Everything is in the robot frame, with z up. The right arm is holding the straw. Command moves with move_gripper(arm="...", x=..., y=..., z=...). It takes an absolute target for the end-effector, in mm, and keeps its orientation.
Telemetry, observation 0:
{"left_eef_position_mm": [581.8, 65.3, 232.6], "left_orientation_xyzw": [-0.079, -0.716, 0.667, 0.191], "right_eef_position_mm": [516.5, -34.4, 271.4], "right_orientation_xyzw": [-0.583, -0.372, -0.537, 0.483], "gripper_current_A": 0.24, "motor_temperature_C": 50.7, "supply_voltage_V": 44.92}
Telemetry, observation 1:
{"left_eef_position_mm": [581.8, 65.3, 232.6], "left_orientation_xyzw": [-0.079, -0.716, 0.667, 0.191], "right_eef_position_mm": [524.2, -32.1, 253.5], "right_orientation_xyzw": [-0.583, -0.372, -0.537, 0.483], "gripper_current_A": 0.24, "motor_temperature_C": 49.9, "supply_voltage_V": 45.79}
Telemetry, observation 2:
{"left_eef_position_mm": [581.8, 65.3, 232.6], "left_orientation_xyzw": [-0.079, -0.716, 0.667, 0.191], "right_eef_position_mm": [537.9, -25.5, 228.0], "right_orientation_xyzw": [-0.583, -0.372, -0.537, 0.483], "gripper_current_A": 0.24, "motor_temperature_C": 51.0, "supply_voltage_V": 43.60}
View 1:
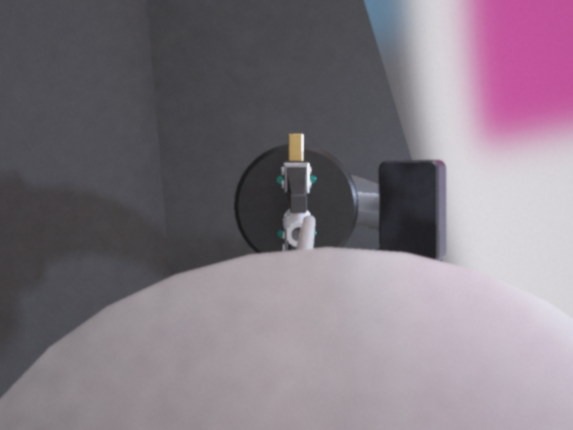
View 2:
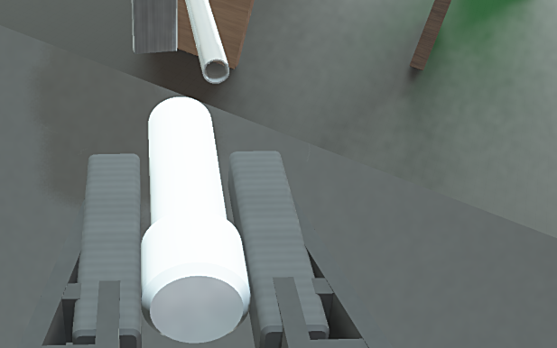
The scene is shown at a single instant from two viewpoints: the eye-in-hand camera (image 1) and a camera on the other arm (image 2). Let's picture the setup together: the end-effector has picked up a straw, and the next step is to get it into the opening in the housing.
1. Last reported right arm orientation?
[-0.583, -0.372, -0.537, 0.483]
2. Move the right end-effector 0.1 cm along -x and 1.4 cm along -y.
move_gripper(arm="right", x=536.9, y=-39.5, z=228.0)
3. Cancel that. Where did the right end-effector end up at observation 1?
[524.2, -32.1, 253.5]
